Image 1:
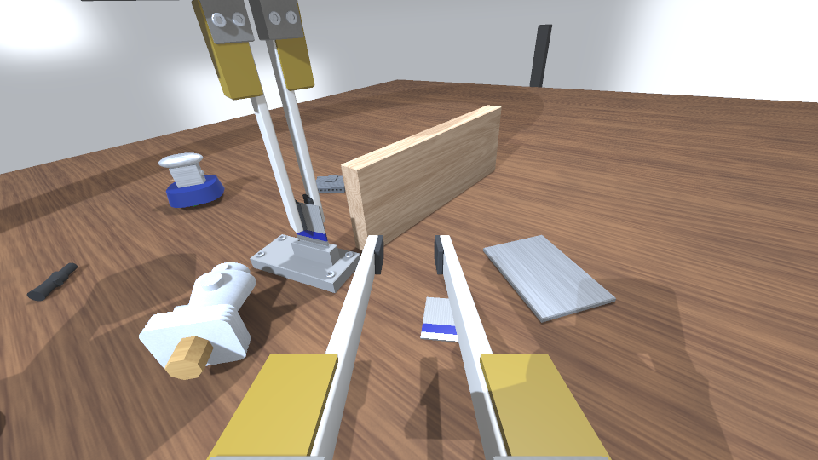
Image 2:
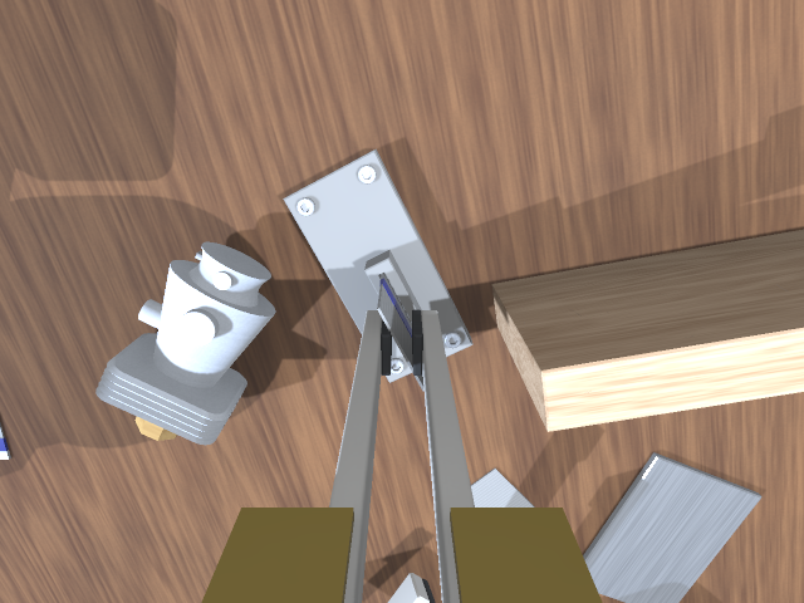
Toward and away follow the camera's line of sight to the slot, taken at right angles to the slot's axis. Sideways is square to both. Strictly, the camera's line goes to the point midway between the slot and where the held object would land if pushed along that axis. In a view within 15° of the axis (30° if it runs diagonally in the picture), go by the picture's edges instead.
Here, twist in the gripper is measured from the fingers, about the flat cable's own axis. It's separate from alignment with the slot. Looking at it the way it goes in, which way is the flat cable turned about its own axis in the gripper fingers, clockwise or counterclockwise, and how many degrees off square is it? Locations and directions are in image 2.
27.0° counterclockwise
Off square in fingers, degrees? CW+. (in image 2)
-27.0°
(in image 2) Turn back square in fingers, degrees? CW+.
+27.0°
